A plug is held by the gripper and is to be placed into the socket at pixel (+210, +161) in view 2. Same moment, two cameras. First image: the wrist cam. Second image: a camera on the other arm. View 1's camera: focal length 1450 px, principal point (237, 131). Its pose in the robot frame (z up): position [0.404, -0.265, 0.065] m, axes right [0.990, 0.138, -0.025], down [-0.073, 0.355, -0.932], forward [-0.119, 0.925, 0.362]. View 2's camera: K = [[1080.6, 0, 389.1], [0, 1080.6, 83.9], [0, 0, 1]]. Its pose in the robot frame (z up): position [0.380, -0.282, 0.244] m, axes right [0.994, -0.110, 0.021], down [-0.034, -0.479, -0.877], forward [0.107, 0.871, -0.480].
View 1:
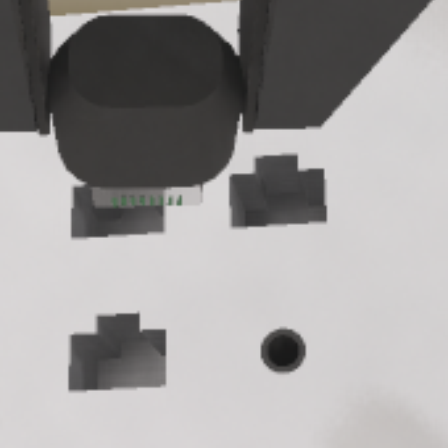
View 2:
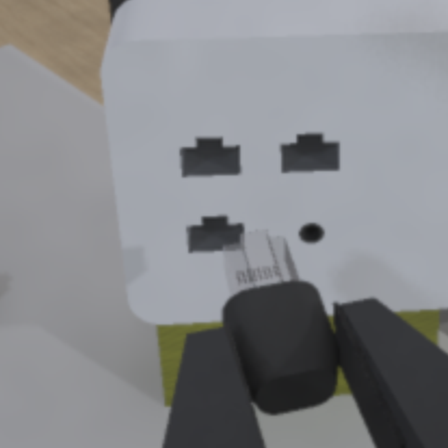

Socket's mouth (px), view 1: (118, 209)
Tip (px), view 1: (146, 177)
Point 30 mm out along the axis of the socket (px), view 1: (59, 124)
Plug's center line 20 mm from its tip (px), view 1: (146, 118)
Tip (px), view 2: (254, 253)
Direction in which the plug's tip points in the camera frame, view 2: [-0.30, -0.51, 0.81]
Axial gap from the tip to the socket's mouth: 24.9 mm
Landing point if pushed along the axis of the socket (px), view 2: (254, 179)
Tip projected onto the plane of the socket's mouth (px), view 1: (185, 242)
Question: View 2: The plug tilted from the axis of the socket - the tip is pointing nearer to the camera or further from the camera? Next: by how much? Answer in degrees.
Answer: 2.1° nearer
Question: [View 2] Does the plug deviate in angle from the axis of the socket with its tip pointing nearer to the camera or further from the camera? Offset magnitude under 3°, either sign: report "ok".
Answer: ok
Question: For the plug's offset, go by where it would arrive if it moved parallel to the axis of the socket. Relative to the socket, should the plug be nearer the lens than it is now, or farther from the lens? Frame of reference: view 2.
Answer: Nearer
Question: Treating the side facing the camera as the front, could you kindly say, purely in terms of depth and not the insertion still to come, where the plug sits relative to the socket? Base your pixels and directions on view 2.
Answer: Behind it
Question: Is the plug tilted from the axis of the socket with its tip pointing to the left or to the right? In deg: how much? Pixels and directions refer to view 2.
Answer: 11.2° left
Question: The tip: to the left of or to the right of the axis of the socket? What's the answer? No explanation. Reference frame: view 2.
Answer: Right
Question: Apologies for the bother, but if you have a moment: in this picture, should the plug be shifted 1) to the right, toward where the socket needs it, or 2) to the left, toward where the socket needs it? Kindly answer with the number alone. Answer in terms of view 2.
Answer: 2
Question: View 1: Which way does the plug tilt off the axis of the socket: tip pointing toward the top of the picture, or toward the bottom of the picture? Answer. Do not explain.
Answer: Up
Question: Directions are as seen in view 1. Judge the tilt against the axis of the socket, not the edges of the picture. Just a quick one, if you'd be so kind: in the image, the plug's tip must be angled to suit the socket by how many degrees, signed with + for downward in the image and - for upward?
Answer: +2.6°
